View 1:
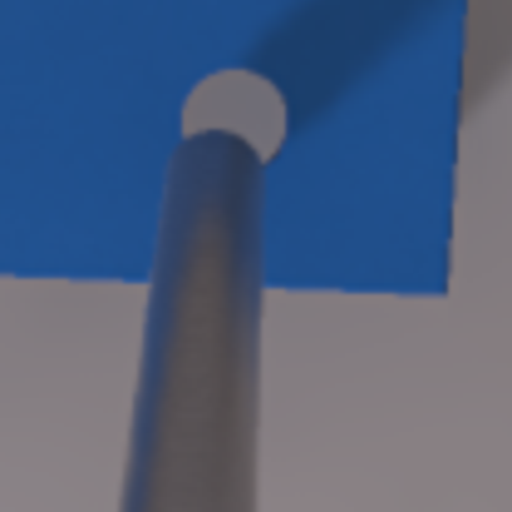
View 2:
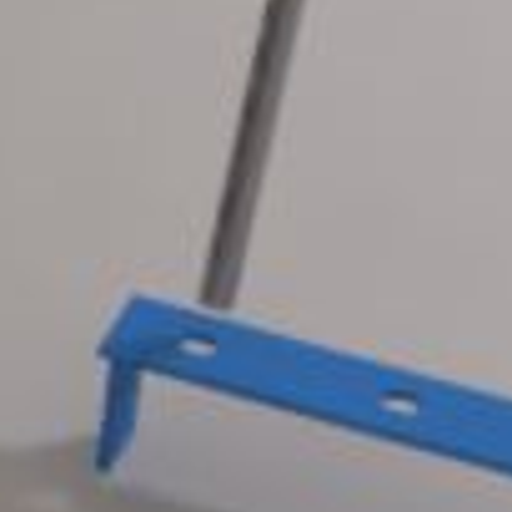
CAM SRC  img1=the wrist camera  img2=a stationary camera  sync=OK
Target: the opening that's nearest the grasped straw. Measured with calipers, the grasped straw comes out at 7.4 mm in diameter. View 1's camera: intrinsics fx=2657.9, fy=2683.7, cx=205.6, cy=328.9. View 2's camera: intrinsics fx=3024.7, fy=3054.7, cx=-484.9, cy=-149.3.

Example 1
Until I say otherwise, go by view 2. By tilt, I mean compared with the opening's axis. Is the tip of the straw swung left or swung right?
It's swung left.
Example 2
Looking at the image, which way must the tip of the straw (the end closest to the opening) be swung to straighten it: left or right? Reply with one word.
right
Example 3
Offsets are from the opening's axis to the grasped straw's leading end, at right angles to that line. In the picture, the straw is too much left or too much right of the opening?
Too much right
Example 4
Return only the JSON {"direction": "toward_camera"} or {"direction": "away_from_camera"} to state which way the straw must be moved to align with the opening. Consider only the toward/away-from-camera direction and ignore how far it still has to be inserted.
{"direction": "toward_camera"}
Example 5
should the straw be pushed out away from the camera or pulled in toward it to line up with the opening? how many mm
pulled in toward the camera, 3 mm
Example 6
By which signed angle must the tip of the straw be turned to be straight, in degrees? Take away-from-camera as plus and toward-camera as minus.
+9°
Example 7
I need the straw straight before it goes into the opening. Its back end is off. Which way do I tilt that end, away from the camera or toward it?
Toward the camera.
